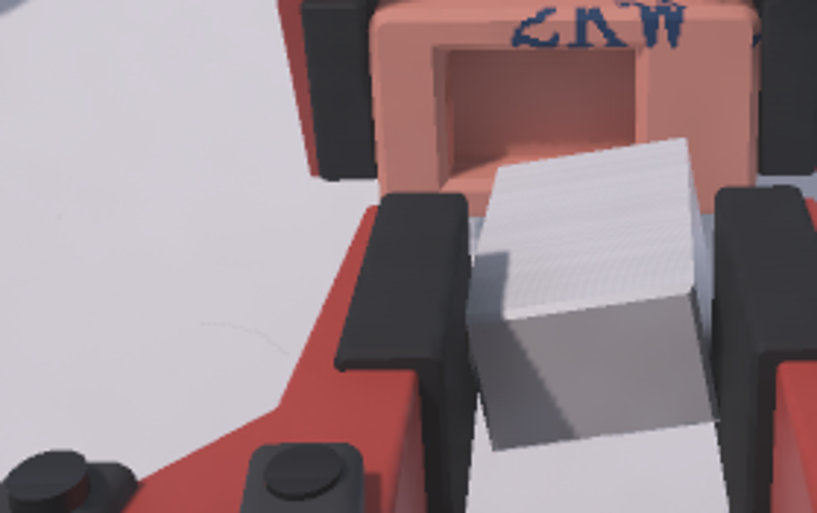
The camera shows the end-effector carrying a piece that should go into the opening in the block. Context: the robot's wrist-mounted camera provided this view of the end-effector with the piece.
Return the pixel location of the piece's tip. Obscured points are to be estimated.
x=603, y=207
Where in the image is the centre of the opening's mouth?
x=541, y=118
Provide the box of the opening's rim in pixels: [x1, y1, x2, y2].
[442, 52, 637, 182]
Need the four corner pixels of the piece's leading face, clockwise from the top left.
x=505, y=168, x=680, y=140, x=700, y=245, x=529, y=271
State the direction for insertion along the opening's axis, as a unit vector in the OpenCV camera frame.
[-0.01, -0.31, 0.95]
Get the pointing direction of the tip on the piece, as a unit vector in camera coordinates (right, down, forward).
[0.04, -0.30, 0.95]
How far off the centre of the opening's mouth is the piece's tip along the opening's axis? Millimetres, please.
21.9 mm
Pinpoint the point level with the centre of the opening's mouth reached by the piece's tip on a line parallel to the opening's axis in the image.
x=601, y=124
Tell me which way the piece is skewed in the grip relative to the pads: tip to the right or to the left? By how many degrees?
right, 3.6°
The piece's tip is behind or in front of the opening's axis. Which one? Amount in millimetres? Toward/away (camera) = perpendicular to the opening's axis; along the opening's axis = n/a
behind, 0.5 mm
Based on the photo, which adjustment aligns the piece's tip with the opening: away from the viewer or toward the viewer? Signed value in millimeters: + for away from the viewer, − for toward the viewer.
-0.5
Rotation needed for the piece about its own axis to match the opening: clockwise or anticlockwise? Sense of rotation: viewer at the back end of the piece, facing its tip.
clockwise
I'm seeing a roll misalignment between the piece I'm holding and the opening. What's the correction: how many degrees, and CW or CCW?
10.3° CW
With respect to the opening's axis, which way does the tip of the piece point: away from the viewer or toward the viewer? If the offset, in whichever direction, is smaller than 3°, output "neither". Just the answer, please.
neither
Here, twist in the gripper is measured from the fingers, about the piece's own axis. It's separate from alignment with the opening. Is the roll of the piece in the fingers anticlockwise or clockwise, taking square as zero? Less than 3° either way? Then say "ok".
anticlockwise
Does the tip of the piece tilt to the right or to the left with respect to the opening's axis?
right
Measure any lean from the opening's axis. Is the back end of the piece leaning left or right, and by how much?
Left, 2.6°
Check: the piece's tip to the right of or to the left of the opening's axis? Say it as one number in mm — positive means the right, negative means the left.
7.5
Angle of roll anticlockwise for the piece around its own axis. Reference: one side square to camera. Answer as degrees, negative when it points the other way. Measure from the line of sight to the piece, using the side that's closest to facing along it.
14.7
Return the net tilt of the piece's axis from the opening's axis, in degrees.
2.7°
